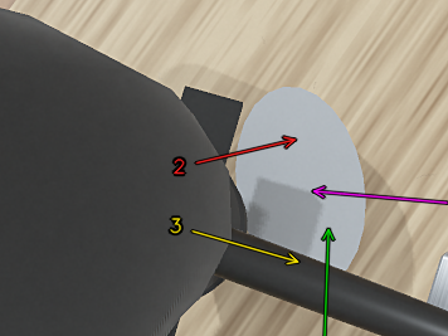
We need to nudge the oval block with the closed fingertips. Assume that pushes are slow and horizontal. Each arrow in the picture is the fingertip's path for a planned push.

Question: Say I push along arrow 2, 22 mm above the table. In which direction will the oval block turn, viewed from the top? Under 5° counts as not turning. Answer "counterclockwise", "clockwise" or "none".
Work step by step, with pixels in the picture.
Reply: The push goes from (196, 163) to (294, 139).
In the picture, it goes mostly right.
The center of mass is at (298, 189).
The push's line passes above the center of mass.
Pushing right, above the center of mass, turns it clockwise.
Answer: clockwise
